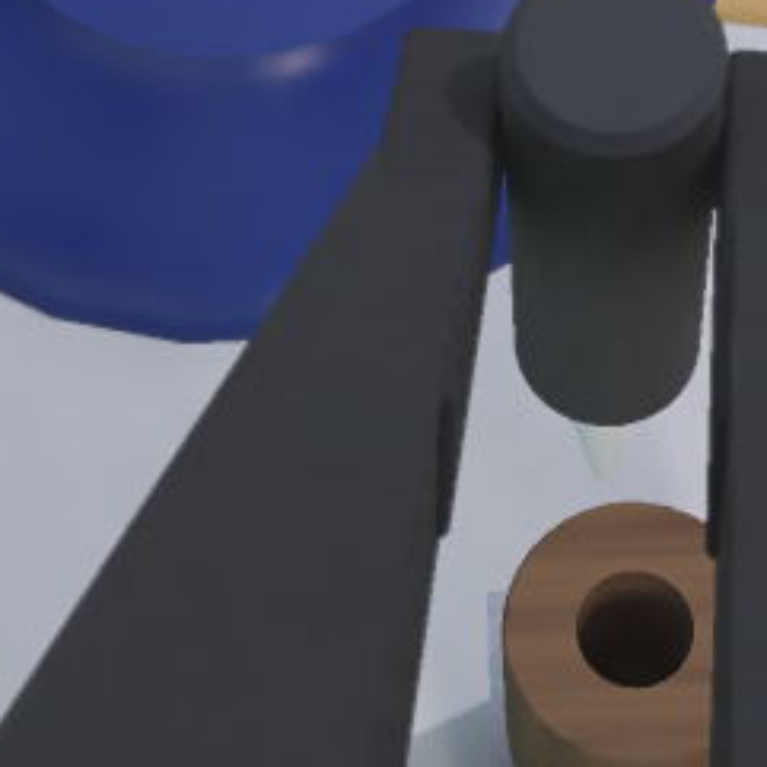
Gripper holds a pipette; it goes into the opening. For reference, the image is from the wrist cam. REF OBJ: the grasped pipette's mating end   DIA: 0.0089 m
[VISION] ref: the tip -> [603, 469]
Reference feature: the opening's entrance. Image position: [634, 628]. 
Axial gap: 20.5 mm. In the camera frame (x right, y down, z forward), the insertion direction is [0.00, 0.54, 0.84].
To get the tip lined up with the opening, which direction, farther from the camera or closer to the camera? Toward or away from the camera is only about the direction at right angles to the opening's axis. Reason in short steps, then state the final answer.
Tip at [603, 469], opening at [634, 628]
Gap along the axis ≈ 20.5 mm
Pushed straight in, it lands at [599, 555]
Its miss has a component of 70.3 px farther from the camera
Scale that way ≈ 11.67 px/mm
Offset = 70.3 / 11.67 = 6.0 mm
Final answer: closer
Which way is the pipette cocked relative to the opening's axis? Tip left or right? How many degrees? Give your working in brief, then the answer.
Tip at [603, 469]
50 mm back along its center line: [610, 182]
If it were straight, that would be at [618, 182]
The difference has a component of 7.3 px left
At about 16.09 px/mm, that's 7.3 / 16.09 = 0.5 mm
Its top leans asin(0.5 / 50) = 1° that way, so its tip points right
Final answer: right, 1°
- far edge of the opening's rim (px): [638, 570]
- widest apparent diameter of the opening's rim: 119 px
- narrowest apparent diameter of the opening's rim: 116 px
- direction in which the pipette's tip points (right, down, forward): [0.00, 0.54, 0.84]
